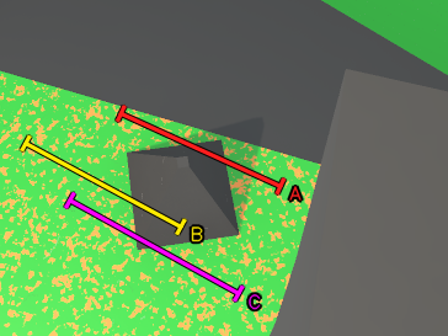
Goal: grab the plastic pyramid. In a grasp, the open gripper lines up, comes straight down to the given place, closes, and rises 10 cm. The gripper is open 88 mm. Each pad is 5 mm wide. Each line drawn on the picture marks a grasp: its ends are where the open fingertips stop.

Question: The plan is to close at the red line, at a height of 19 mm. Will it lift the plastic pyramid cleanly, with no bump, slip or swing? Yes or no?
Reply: No
